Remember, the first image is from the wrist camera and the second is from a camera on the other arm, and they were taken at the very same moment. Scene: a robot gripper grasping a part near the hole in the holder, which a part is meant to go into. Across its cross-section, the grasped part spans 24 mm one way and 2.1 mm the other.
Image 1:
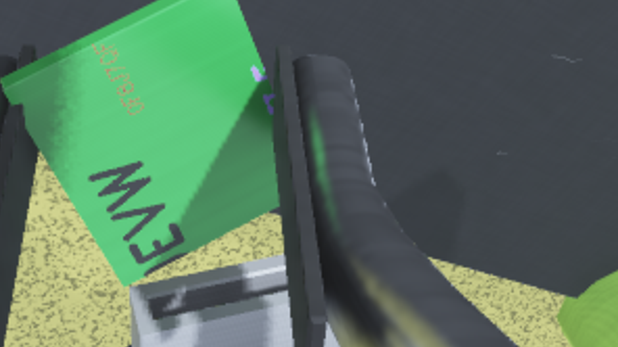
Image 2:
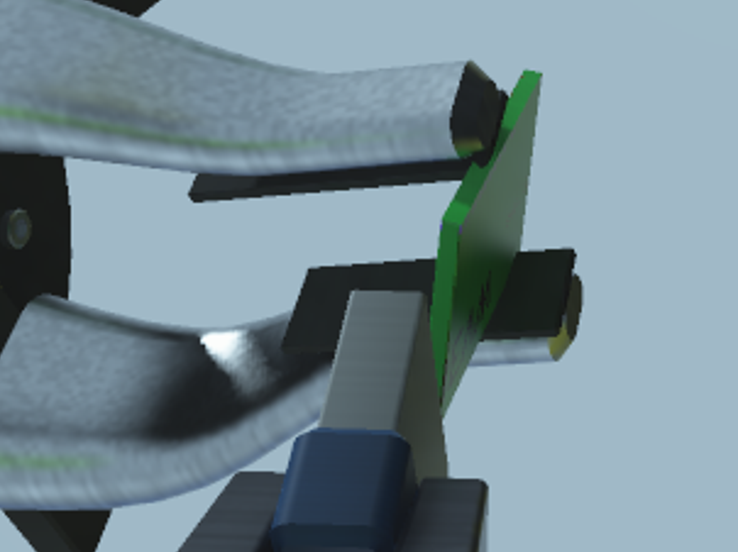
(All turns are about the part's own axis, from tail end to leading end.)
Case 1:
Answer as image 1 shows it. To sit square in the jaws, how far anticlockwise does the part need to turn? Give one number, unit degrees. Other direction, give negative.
-19

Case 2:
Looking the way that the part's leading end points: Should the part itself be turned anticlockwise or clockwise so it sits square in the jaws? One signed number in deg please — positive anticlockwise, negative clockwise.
-19
